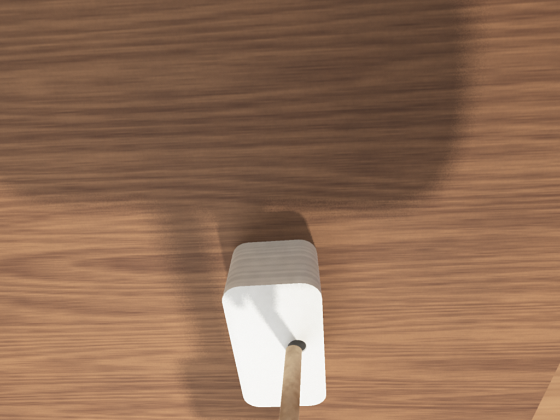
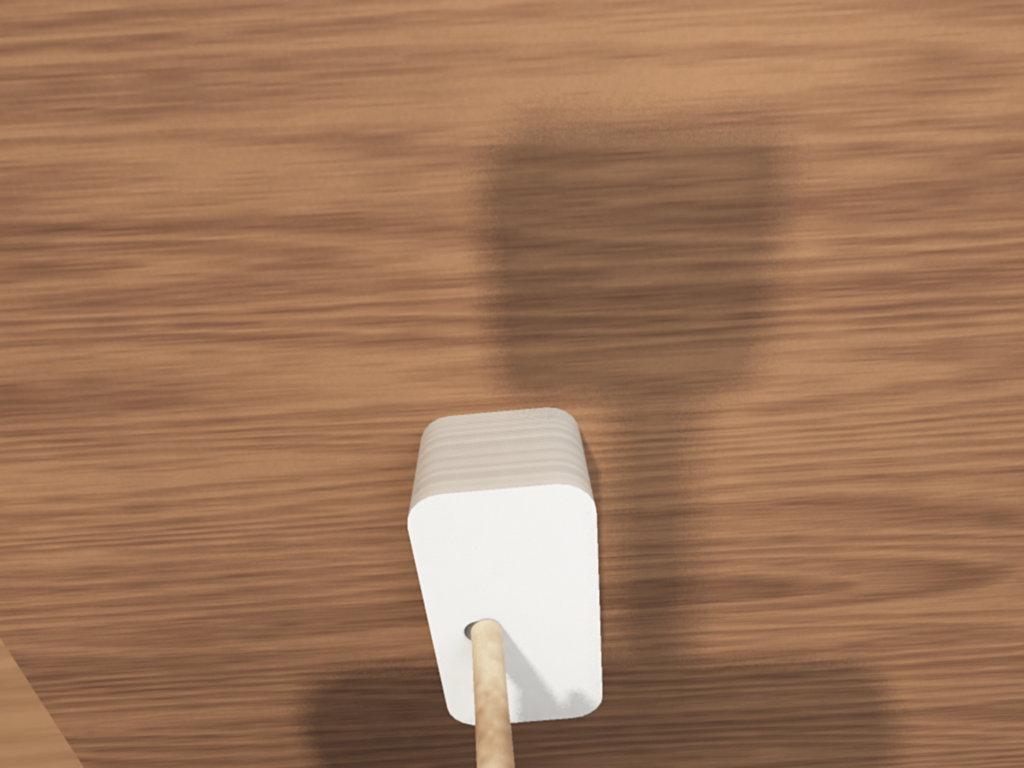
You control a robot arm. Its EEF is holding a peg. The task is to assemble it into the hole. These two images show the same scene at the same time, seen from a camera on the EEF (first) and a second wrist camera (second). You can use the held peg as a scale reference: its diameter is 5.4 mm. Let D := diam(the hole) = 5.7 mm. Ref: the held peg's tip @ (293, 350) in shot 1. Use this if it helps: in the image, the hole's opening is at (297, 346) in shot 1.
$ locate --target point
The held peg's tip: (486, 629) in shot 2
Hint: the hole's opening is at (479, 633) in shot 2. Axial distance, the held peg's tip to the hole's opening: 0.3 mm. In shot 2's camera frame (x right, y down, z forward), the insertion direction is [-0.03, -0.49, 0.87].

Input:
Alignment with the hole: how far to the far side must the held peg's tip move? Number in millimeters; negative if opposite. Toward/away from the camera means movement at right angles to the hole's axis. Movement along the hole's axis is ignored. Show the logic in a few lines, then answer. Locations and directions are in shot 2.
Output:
Shot 2: tip at (486, 629), hole at (479, 633)
Shot 1: tip at (293, 350), hole at (297, 346)
Let g be the gap along the axis, d the offset away from shot 2's camera, and s the offset to the right in shot 2
s ≈ 1.1 mm
In shot 2 it looks -0.6 mm out along the axis: 0.77 g + 0.64 d = -0.6
In shot 1 it looks 1.1 mm out along the axis: 0.77 g - 0.64 d - 0.05 s = 1.1
Solving: g = 0.4 mm, d = -1.4 mm
Answer: 1.4

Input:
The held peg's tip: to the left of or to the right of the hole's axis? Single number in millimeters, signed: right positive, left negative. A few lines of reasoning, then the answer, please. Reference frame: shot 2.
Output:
Tip at (486, 629), hole at (479, 633)
Gap along the axis ≈ 0.3 mm
Pushed straight in, it lands at (486, 627)
Its miss has a component of 6.3 px right
Scale that way ≈ 5.69 px/mm
Offset = 6.3 / 5.69 = 1.1 mm
Answer: 1.1

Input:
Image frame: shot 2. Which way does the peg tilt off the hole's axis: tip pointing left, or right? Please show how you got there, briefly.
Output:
Tip at (486, 629)
20 mm back along its center line: (493, 739)
If it were straight, that would be at (485, 739)
The difference has a component of 8.7 px right
At about 6.74 px/mm, that's 8.7 / 6.74 = 1.3 mm
Its tail end leans asin(1.3 / 20) = 4° that way, so its tip points left
Answer: left

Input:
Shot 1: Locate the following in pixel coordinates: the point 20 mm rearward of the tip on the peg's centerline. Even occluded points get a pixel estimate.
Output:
(289, 409)

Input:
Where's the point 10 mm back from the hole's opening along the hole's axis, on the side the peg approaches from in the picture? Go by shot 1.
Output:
(298, 374)

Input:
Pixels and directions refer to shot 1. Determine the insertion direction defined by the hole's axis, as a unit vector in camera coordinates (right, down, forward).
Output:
[0.03, -0.49, 0.87]

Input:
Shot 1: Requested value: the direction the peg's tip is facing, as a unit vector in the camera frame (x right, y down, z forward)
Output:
[0.09, -0.48, 0.87]

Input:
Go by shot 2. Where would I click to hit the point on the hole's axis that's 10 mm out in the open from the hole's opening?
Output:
(478, 683)

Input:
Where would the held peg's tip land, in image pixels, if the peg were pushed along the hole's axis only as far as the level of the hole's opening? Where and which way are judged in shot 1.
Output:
(293, 349)

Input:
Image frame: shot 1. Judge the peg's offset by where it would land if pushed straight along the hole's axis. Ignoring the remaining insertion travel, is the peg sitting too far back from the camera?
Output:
Yes.
